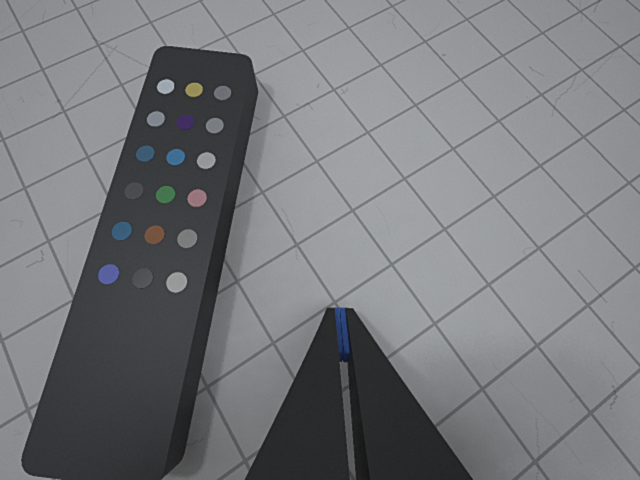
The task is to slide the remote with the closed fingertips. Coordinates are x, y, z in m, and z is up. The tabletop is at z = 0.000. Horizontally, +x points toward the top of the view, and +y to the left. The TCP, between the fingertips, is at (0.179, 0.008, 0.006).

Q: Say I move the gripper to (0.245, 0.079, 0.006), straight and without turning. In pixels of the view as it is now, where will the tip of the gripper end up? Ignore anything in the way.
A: (170, 153)

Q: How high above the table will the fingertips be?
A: 0.006 m

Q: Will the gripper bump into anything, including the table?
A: Yes.

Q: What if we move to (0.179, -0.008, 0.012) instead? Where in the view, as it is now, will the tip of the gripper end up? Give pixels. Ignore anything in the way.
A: (384, 310)

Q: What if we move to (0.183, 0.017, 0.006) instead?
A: (315, 301)
